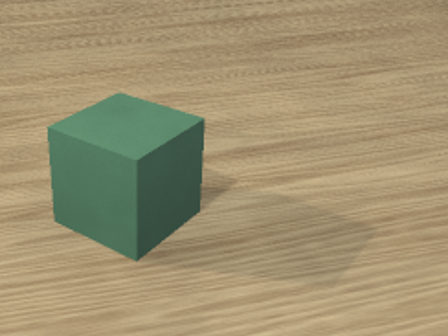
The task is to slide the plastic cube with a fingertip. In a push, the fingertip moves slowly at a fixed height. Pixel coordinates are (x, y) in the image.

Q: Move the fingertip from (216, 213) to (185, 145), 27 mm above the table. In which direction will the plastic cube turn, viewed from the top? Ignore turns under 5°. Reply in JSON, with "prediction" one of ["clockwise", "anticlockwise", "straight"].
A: {"prediction": "anticlockwise"}
